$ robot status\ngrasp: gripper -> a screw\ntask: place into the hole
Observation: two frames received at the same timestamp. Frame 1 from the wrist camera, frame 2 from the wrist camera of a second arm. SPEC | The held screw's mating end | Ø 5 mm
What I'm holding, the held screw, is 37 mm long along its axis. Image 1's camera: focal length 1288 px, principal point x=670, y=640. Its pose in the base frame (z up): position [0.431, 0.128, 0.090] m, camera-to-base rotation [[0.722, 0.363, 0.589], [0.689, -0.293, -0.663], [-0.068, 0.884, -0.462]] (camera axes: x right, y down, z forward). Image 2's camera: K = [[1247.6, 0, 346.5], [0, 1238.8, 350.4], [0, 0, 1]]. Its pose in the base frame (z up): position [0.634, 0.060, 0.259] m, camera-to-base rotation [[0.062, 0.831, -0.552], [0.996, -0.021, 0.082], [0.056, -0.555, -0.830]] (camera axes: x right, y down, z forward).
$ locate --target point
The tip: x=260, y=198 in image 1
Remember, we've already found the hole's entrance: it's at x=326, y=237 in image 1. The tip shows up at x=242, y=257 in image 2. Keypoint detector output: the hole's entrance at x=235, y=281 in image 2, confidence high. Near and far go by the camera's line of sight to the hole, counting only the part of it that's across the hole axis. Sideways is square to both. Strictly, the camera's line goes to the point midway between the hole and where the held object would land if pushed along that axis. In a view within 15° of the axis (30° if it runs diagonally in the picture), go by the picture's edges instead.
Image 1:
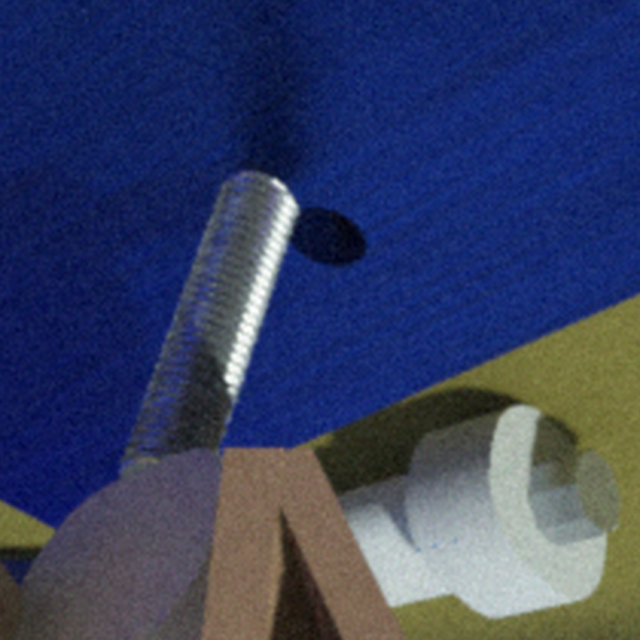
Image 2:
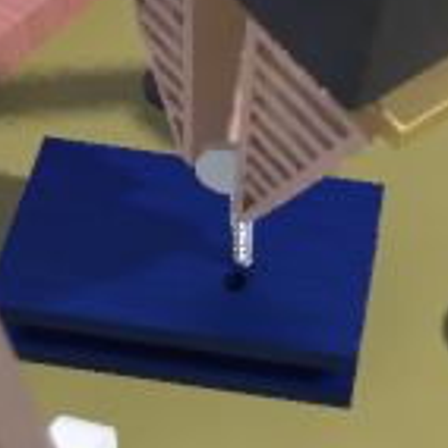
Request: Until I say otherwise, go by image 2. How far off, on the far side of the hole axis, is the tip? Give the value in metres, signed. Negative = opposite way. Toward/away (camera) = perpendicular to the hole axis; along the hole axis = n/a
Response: 0.0057
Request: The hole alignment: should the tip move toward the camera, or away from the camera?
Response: toward
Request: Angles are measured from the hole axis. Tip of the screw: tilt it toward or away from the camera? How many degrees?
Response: Away, 2°
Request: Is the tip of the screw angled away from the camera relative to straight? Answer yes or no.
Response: no
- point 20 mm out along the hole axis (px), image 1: x=266, y=467
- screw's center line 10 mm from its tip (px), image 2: x=241, y=230
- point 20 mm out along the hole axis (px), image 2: x=233, y=227
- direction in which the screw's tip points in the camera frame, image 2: [-0.05, 0.58, 0.81]
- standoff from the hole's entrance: 0.0019 m
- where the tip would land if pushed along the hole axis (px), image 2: x=242, y=262
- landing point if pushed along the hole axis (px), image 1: x=266, y=178
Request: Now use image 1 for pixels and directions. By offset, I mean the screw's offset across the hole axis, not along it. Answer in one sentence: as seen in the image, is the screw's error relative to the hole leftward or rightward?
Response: Its error is leftward.
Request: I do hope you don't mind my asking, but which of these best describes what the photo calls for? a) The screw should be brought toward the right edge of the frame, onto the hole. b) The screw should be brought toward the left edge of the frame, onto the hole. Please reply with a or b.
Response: a
